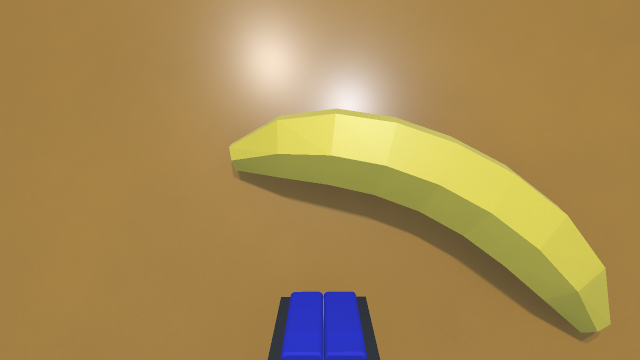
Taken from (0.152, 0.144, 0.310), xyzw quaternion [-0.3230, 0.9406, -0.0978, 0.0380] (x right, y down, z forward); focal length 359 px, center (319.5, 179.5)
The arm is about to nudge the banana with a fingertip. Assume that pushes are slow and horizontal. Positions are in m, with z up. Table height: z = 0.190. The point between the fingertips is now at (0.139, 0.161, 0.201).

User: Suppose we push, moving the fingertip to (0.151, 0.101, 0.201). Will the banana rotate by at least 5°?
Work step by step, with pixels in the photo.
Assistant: The push goes from (323, 332) to (411, 151).
In the photo, it goes mostly up.
The center of mass is at (429, 187).
The push's line passes left of the center of mass.
Pushing up, left of the center of mass, turns it clockwise.
Answer: Yes.

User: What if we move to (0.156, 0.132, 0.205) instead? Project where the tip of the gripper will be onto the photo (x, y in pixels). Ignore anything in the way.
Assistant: (339, 215)
